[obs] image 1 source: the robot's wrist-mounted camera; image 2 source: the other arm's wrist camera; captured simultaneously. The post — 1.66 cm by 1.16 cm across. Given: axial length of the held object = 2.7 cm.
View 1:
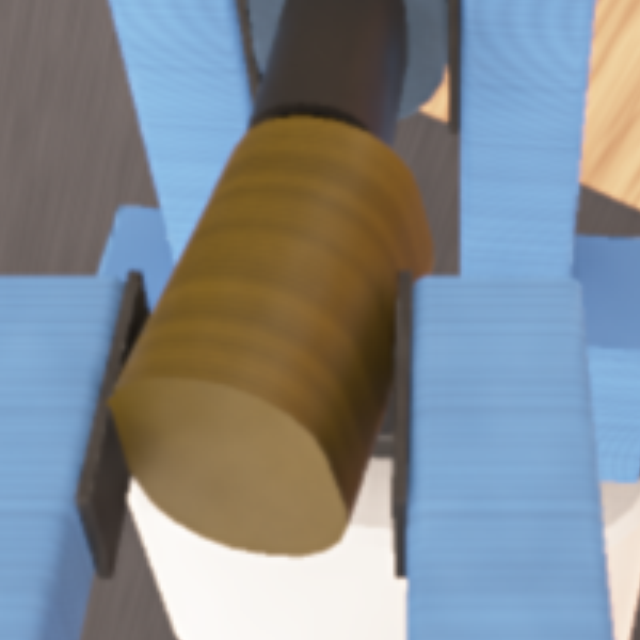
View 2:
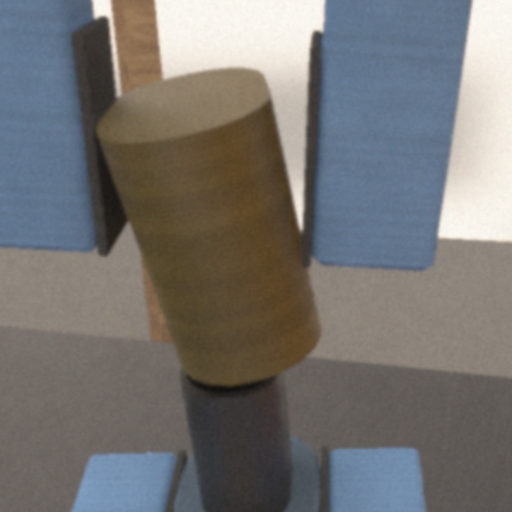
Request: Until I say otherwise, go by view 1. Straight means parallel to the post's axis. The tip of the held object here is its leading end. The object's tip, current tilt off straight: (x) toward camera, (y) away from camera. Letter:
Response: x
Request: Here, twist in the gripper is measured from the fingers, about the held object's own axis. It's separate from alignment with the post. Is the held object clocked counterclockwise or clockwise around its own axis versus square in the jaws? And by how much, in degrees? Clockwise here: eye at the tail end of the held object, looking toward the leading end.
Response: Counterclockwise, 10°
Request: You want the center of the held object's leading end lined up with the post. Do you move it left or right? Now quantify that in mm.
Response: Left, 2.3 mm
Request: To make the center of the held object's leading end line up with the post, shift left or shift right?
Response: Left
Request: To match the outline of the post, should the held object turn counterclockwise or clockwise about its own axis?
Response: Clockwise
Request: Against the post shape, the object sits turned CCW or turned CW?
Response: CCW
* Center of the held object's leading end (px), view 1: (334, 211)
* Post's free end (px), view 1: (314, 177)
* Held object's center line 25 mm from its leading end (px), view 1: (235, 456)
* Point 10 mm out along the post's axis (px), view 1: (294, 261)
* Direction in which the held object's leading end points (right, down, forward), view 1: [0.23, -0.69, 0.69]
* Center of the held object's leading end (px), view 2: (249, 330)
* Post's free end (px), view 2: (232, 356)
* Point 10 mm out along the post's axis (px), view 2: (223, 282)
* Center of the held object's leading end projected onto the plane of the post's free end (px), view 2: (252, 357)
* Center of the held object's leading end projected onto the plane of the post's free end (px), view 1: (341, 180)
